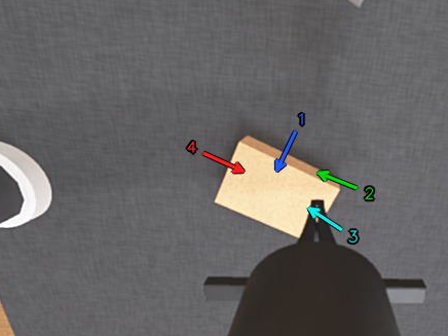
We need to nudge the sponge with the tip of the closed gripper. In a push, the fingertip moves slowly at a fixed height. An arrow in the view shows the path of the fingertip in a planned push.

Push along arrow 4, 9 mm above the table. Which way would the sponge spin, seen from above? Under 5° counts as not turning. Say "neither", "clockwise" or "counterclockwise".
neither
